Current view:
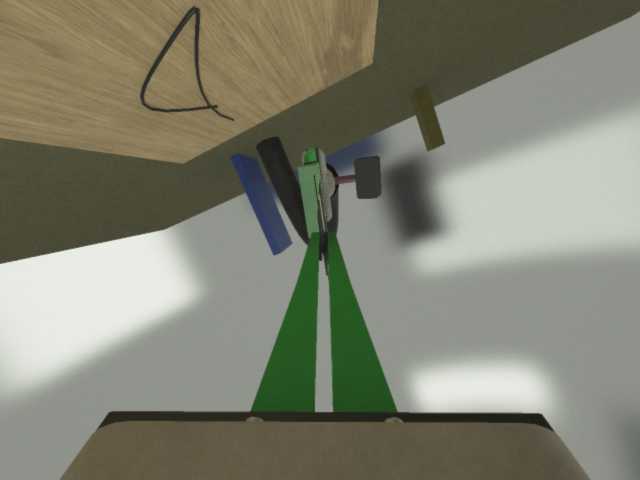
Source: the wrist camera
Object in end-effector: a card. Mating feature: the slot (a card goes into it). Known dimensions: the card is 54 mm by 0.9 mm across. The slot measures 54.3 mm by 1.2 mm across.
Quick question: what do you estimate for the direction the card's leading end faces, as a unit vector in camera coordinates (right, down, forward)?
[0.01, -0.48, 0.88]

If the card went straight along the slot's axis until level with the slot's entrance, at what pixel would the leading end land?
[323, 204]

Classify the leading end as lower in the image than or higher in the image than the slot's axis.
Lower

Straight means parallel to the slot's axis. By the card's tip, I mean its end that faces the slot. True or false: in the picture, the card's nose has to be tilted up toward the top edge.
False

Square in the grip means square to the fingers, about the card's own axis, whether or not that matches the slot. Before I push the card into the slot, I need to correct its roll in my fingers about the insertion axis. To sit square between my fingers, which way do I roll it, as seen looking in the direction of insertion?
Clockwise

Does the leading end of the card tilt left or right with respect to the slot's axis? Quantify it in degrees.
Left, 1°

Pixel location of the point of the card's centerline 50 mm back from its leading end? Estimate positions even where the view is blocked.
[323, 231]

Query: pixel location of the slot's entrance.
[317, 201]

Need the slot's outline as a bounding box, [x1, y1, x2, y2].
[313, 175, 321, 225]

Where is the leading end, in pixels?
[323, 208]

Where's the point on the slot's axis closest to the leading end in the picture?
[316, 204]
